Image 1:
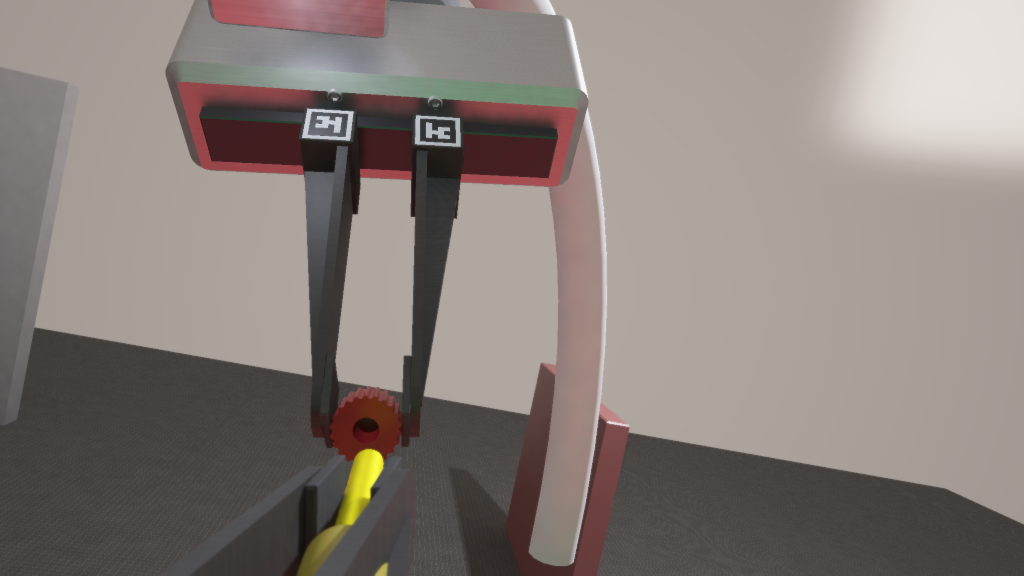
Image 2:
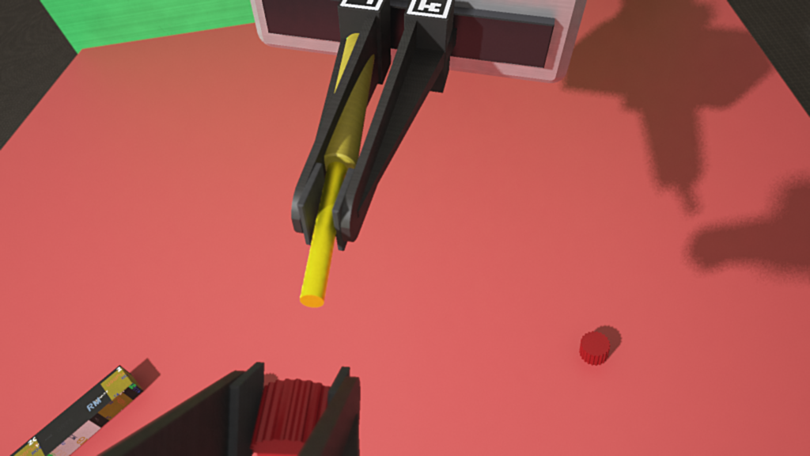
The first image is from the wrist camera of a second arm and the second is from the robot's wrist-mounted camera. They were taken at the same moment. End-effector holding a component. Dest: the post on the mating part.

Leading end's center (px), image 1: [366, 430]
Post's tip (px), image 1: [368, 463]
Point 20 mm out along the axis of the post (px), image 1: [373, 439]
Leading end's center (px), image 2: [302, 394]
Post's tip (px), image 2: [311, 301]
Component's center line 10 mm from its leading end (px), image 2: [294, 438]
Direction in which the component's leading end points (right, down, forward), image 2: [0.06, -0.77, 0.63]
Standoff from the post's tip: 25.7 mm
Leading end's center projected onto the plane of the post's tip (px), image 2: [319, 299]
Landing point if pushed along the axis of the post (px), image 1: [358, 459]
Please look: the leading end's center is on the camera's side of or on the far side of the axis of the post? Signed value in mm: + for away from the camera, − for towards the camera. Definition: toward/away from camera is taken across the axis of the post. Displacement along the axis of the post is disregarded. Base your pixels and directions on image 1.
-0.4
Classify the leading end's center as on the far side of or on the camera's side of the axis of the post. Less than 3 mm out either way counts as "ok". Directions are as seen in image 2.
ok
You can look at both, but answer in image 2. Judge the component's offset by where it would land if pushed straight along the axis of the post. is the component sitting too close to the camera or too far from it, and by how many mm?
too close to the camera, 1.4 mm
